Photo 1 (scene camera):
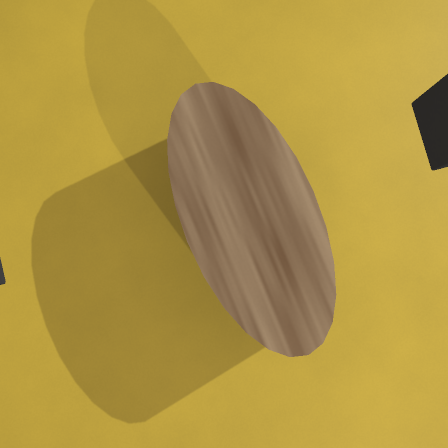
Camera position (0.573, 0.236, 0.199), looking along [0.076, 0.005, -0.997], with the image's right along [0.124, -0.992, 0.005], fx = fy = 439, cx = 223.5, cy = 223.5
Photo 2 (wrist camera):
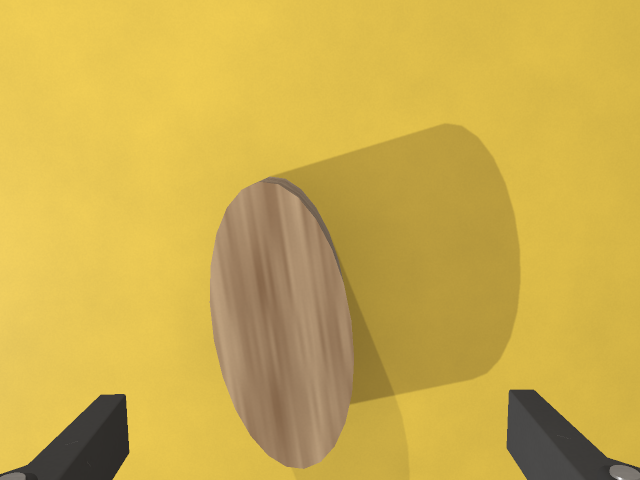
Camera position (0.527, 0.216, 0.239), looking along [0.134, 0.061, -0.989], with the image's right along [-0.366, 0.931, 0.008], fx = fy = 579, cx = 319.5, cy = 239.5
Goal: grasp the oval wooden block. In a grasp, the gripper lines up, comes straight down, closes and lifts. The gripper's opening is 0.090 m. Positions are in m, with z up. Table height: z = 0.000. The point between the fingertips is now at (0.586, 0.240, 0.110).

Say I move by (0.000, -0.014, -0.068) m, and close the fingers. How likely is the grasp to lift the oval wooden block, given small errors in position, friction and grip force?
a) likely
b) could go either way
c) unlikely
a

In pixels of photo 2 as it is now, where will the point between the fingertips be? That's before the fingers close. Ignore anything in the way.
(279, 319)

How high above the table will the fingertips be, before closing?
0.042 m

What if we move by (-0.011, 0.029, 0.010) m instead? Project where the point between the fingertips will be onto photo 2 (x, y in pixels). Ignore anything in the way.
(459, 444)
